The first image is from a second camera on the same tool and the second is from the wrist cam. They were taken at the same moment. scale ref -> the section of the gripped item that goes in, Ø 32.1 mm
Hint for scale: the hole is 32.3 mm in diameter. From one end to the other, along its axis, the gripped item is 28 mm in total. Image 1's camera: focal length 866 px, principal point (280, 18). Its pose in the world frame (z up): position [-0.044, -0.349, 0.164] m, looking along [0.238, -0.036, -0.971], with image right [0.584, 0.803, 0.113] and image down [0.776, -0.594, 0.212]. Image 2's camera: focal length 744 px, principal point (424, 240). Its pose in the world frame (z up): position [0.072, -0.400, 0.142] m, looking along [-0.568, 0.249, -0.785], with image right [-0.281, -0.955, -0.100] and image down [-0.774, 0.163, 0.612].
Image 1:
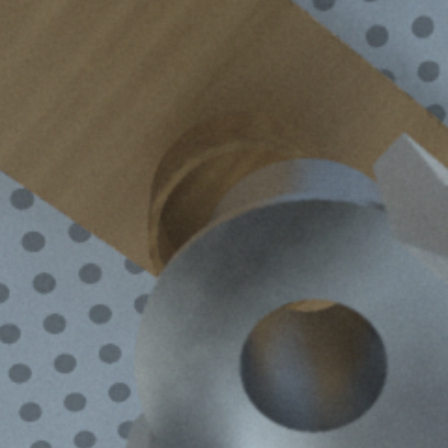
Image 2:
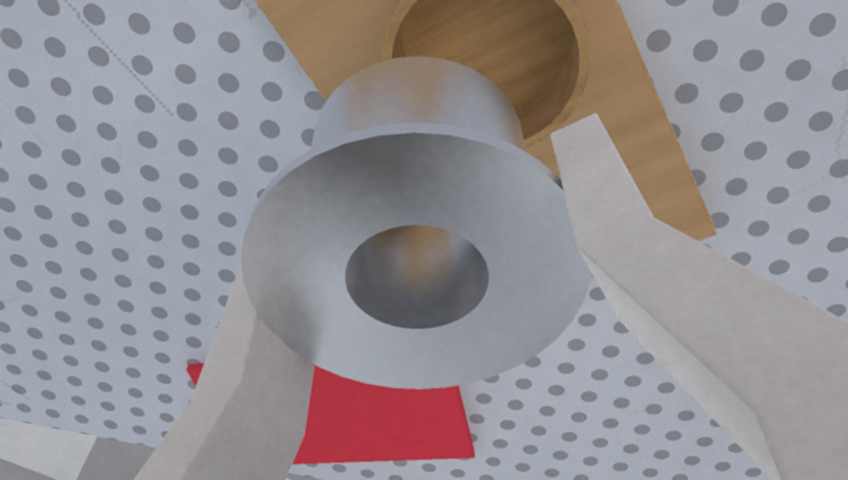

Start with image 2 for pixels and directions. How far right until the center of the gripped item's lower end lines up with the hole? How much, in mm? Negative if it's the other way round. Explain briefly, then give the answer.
Leading end at (418, 152), hole at (484, 67)
Gap along the axis ≈ 22.6 mm
Pushed straight in, it lands at (431, 86)
Its miss has a component of 49.2 px left
Scale that way ≈ 5.72 px/mm
Offset = 49.2 / 5.72 = 8.6 mm
Answer: 8.6
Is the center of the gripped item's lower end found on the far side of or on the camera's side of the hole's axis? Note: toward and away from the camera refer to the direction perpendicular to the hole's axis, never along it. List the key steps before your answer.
Image 2: leading end at (418, 152), hole at (484, 67)
Image 1: leading end at (306, 257), hole at (248, 234)
Let g be the gap along the axis, d the offset away from image 2's camera, and s the offset to the right in image 2
s ≈ -8.6 mm
In image 2 it looks 13.4 mm out along the axis: 0.42 g + 0.91 d + 0.07 s = 13.4
In image 1 it looks 5.0 mm out along the axis: 0.45 g - 0.89 d + 0.08 s = 5.0
Solving: g = 22.5 mm, d = 5.0 mm
Answer: far side
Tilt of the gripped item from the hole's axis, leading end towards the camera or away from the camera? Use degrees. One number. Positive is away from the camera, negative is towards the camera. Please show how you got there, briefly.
Leading end at (418, 152)
20 mm back along its center line: (417, 237)
If it were straight, that would be at (402, 230)
The difference has a component of 4.9 px away from the camera
At about 5.95 px/mm, that's 4.9 / 5.95 = 0.8 mm
Its rear end leans asin(0.8 / 20) = 2° that way, so its leading end points towards the camera
Answer: -2
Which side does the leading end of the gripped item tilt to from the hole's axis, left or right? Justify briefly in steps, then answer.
Leading end at (418, 152)
20 mm back along its center line: (417, 237)
If it were straight, that would be at (402, 230)
The difference has a component of 15.9 px right
At about 7.55 px/mm, that's 15.9 / 7.55 = 2.1 mm
Its rear end leans asin(2.1 / 20) = 6° that way, so its leading end points left
Answer: left
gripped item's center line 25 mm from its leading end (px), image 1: (312, 352)
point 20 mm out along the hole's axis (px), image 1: (258, 292)
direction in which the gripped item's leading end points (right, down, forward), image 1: [0.00, -0.20, 0.98]
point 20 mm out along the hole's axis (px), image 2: (479, 123)
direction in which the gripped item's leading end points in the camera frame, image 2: [0.00, -0.66, 0.76]
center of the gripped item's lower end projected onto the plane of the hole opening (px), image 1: (288, 196)
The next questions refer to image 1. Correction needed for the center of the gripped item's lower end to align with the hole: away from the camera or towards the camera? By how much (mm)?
away, 5.2 mm
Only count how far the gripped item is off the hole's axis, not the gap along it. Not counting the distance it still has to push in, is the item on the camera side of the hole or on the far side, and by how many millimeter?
On the camera side, 5.2 mm.
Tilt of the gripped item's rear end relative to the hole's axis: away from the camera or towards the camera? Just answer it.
towards
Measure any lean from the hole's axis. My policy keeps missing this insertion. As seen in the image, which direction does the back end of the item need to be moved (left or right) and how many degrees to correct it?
Right, 6 degrees
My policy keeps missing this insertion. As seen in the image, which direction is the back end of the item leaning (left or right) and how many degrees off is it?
Left, 6 degrees
